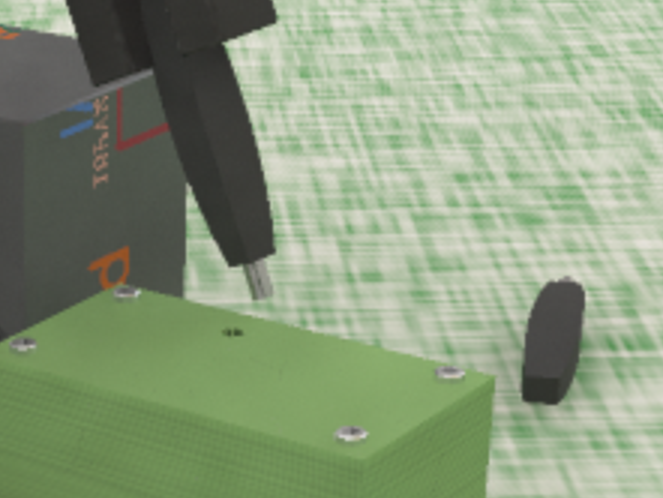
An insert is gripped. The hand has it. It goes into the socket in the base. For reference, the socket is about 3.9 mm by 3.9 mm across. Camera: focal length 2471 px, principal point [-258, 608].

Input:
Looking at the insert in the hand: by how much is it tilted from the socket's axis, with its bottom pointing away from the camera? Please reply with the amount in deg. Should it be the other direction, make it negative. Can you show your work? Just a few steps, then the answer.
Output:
If it were straight, the insert would be seen about 69° from end-on
It's seen about 84° from end-on
Its top leans 84 - 69 = 15° away from the camera, so its bottom points towards the camera
So: -15
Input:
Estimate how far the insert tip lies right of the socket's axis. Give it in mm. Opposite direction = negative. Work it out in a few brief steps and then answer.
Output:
Bottom at [264, 297], socket at [232, 332]
Gap along the axis ≈ 2.6 mm
Pushed straight in, it lands at [263, 311]
Its miss has a component of 30.5 px right
Scale that way ≈ 5.75 px/mm
Offset = 30.5 / 5.75 = 5.3 mm
So: +5.3
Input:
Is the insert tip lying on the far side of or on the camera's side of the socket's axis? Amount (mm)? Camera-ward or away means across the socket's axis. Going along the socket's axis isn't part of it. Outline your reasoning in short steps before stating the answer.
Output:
Bottom at [264, 297], socket at [232, 332]
Gap along the axis ≈ 2.6 mm
Pushed straight in, it lands at [263, 311]
Its miss has a component of 21.8 px away from the camera
Scale that way ≈ 2.09 px/mm
Offset = 21.8 / 2.09 = 10.4 mm
So: far side, 10.4 mm
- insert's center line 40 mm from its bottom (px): [196, 81]
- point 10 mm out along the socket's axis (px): [234, 278]
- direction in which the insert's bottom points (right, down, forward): [0.33, 0.93, 0.16]
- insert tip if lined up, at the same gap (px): [232, 318]
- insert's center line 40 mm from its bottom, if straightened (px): [272, 77]
